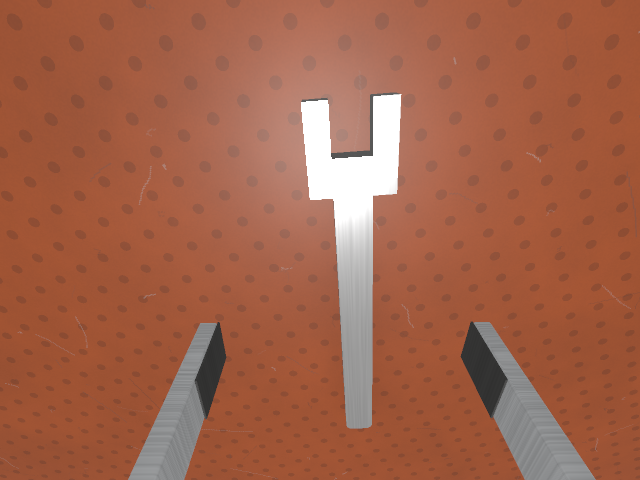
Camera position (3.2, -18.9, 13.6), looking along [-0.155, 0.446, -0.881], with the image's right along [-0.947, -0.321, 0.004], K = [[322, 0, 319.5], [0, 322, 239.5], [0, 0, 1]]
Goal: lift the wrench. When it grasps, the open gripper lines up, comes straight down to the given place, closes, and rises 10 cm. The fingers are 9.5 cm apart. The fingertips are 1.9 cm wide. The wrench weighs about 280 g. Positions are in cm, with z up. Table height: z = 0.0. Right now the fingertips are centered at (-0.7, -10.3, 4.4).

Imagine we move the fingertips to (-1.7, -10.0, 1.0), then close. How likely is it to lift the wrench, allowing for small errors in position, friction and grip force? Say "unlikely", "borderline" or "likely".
borderline

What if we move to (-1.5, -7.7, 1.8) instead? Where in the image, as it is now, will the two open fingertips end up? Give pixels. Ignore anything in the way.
(242, 343) and (431, 342)

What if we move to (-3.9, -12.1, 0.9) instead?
(313, 276) and (513, 276)
